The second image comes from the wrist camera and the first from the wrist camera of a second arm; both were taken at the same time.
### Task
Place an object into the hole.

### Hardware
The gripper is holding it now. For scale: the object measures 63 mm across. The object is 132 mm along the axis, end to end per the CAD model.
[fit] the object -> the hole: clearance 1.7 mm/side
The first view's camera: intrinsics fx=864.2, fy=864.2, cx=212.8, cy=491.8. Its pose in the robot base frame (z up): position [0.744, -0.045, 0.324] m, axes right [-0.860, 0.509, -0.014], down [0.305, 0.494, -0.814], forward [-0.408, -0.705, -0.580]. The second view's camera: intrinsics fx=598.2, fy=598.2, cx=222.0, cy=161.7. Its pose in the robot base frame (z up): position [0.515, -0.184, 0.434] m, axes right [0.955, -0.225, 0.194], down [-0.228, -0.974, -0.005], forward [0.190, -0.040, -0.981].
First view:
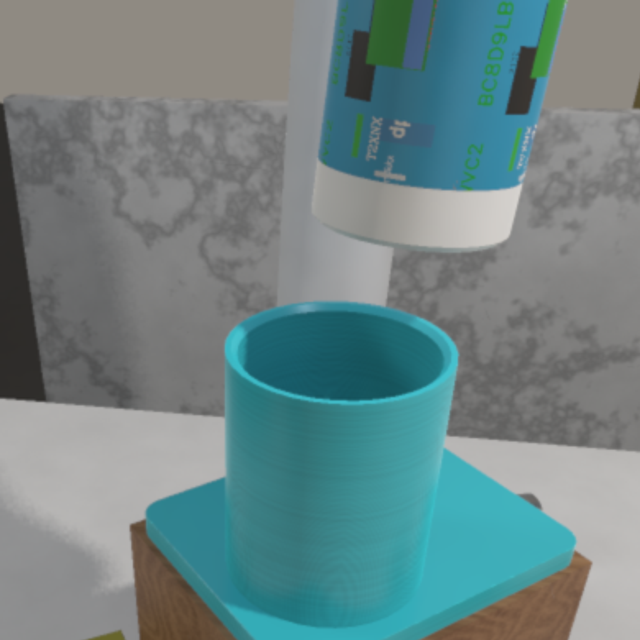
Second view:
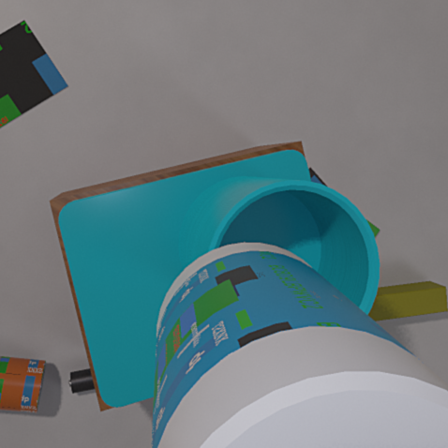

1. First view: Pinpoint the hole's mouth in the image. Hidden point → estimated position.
(339, 347)
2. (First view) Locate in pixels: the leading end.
(407, 225)
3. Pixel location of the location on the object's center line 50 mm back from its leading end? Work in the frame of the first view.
(440, 52)
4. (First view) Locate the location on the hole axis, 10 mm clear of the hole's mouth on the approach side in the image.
(342, 318)
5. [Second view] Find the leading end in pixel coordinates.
(247, 331)
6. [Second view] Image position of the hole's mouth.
(295, 271)
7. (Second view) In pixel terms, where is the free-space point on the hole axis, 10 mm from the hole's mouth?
(303, 275)
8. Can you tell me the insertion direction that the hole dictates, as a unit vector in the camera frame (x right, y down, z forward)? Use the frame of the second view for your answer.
[-0.19, 0.01, 0.98]
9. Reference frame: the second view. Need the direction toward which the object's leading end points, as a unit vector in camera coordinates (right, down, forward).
[-0.09, -0.03, 0.99]
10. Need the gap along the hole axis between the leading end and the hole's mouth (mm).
32 mm
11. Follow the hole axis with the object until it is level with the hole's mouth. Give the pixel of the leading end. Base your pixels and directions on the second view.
(228, 309)
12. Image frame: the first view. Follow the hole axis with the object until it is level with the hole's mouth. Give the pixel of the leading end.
(397, 317)
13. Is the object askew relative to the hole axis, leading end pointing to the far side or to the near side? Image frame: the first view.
Near side
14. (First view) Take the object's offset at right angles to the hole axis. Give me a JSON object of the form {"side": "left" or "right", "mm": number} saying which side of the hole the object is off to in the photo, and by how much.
{"side": "right", "mm": 18}
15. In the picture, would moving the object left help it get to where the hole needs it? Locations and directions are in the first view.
Yes
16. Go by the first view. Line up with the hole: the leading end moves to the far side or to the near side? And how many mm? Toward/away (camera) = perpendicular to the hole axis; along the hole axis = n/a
Near side, 26 mm
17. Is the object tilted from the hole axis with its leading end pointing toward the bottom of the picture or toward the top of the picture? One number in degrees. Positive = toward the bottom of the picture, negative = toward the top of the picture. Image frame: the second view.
-2
